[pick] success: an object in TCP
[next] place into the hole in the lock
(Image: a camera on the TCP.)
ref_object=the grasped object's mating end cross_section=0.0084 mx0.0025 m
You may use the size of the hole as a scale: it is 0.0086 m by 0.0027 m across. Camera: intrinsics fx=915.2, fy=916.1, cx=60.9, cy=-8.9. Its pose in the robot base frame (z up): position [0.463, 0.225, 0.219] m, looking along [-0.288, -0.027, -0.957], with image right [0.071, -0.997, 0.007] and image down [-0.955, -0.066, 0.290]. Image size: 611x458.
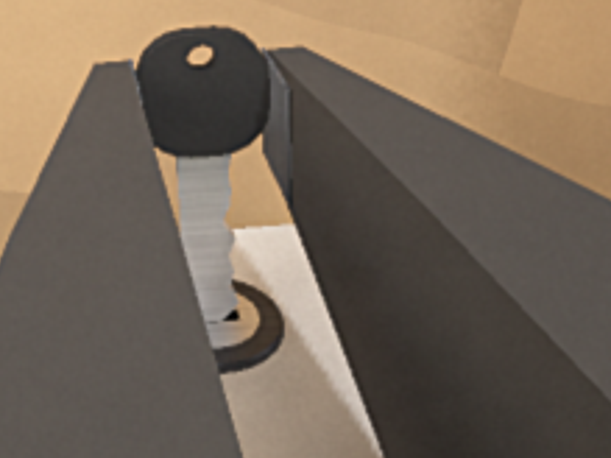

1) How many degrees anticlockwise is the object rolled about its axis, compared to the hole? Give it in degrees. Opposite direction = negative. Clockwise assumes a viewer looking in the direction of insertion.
0

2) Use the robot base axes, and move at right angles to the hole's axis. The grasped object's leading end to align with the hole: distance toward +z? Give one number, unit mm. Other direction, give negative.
-0.1

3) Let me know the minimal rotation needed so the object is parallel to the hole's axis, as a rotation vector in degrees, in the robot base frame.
[0, 0, 0]

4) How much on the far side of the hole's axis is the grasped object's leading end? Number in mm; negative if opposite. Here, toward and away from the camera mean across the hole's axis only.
-0.1

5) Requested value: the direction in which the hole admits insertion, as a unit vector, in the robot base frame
[-0.99, -0.15, 0.00]

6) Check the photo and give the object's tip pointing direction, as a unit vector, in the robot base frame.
[-0.99, -0.15, 0.01]

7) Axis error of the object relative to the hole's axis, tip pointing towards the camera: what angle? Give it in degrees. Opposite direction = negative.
0

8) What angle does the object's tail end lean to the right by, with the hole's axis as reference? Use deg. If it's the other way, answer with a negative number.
0

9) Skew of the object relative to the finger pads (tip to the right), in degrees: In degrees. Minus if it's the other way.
0
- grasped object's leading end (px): [211, 316]
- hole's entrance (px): [211, 316]
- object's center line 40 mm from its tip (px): [201, 75]
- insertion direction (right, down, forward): [0.08, 0.95, 0.29]
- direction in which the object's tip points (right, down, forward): [0.08, 0.96, 0.28]
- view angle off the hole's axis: 53 degrees

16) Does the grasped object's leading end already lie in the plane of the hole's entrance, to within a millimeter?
yes
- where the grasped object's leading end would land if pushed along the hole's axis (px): [211, 317]
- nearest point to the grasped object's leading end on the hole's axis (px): [211, 316]
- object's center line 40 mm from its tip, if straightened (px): [201, 76]
